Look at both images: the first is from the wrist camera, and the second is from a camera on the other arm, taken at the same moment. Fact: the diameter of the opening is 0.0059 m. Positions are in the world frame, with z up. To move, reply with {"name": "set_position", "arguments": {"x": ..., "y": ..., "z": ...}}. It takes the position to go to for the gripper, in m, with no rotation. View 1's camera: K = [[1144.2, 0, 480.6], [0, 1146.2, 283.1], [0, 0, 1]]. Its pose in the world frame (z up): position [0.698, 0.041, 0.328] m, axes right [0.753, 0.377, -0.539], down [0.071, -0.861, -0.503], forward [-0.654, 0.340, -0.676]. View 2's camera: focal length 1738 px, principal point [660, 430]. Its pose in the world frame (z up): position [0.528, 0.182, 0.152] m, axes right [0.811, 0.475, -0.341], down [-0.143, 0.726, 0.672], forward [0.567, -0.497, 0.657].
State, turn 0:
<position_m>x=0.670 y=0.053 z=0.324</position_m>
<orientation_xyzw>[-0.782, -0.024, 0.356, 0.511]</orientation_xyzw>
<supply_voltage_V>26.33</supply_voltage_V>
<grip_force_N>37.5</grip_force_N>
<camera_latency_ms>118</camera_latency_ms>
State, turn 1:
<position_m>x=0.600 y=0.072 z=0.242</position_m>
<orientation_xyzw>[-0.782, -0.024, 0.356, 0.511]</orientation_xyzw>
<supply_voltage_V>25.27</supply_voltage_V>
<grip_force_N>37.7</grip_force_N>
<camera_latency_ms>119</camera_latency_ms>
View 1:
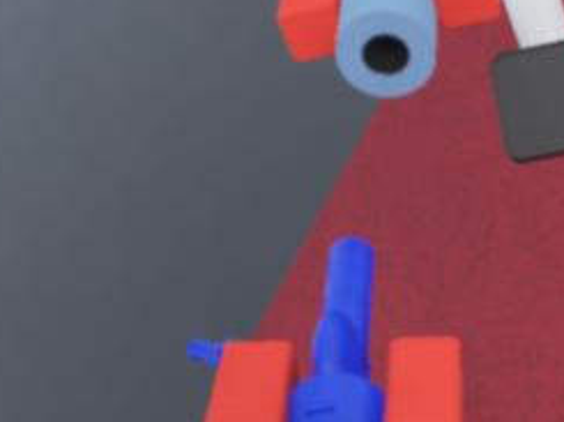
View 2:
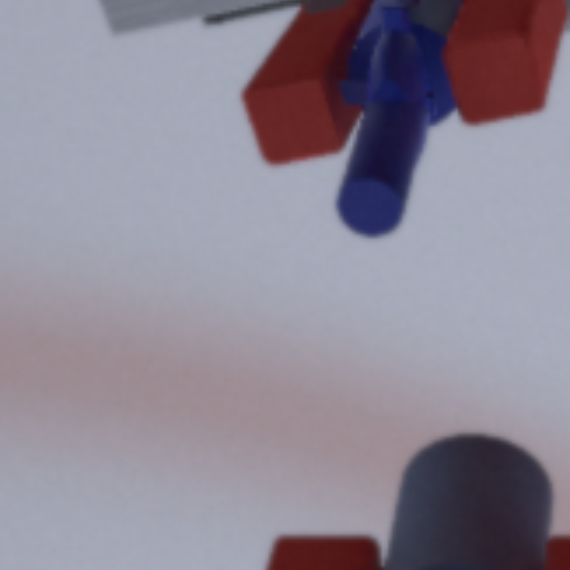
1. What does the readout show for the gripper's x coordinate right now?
0.600 m
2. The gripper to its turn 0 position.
{"name": "set_position", "arguments": {"x": 0.670, "y": 0.053, "z": 0.324}}
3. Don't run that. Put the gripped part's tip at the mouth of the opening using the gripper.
{"name": "set_position", "arguments": {"x": 0.603, "y": 0.094, "z": 0.253}}
